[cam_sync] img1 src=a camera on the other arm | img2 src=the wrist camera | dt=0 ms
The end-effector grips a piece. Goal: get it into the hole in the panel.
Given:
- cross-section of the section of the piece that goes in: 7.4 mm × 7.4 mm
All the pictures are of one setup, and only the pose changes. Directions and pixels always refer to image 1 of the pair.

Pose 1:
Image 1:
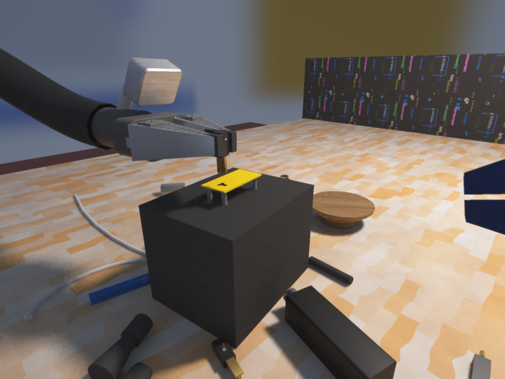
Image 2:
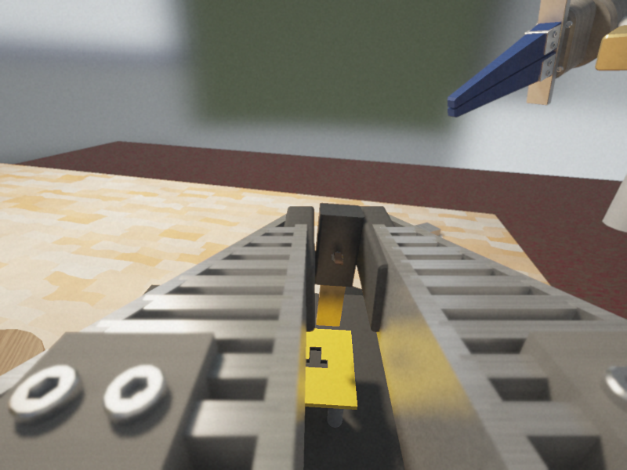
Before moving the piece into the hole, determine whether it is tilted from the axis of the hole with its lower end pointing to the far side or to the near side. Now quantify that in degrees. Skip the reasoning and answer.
3° to the far side
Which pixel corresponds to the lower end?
(223, 172)
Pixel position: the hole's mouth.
(222, 184)

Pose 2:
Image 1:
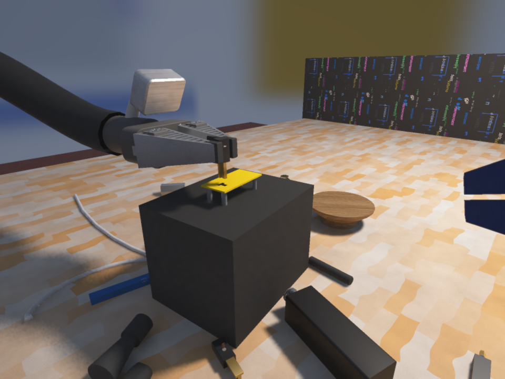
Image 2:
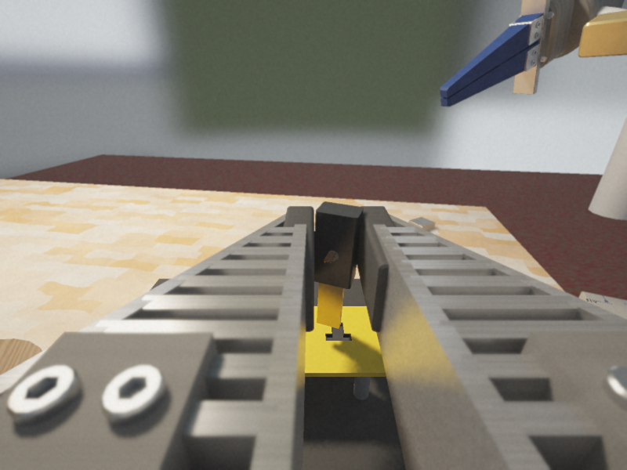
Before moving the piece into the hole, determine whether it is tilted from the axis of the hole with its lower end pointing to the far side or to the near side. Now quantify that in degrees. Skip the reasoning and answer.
2° to the far side
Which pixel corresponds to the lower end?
(223, 177)
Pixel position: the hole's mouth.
(222, 184)

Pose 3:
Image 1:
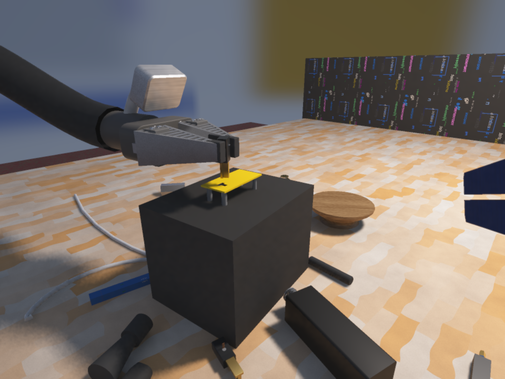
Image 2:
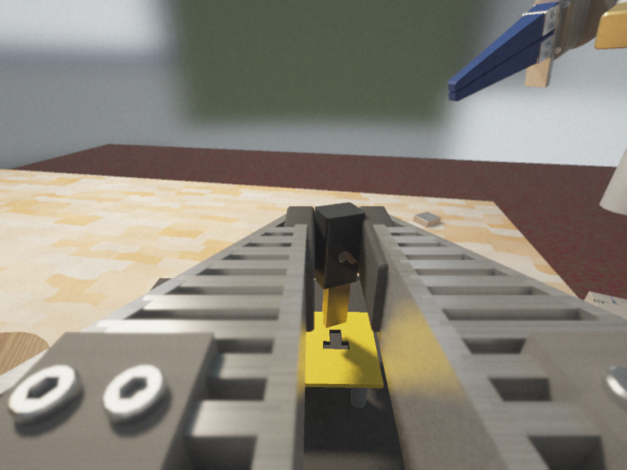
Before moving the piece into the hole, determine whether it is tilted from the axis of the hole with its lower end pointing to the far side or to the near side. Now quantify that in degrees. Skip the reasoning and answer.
2° to the far side
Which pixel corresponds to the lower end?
(225, 177)
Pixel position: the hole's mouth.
(222, 184)

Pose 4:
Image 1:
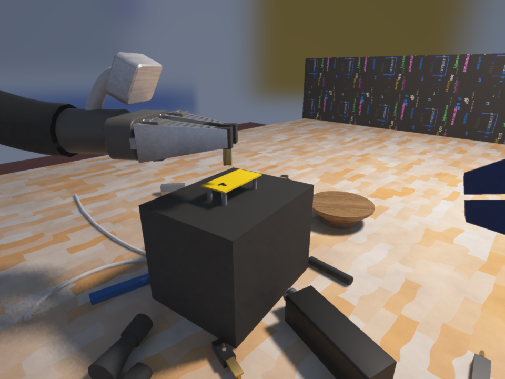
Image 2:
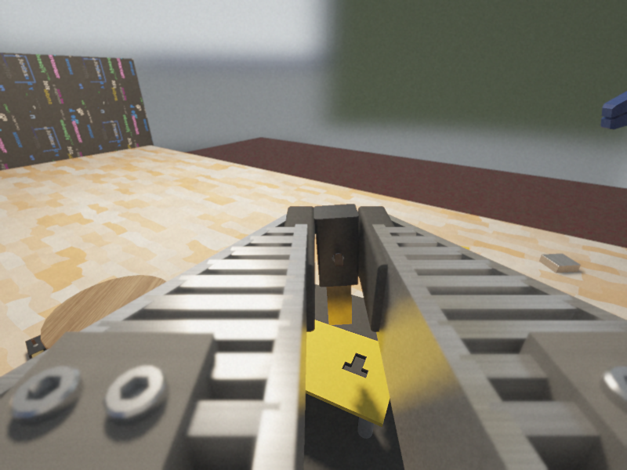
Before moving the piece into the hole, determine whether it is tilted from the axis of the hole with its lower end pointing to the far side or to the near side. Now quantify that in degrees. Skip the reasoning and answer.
4° to the near side
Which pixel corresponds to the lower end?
(228, 165)
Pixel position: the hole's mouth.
(222, 184)
